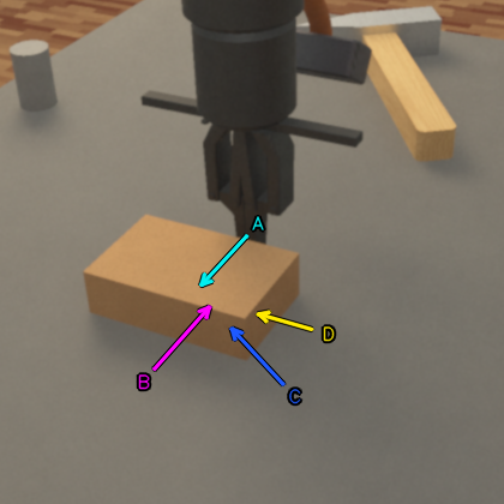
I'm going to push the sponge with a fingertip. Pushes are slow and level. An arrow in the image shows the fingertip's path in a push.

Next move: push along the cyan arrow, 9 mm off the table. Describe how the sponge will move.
It slides along with almost no turn.
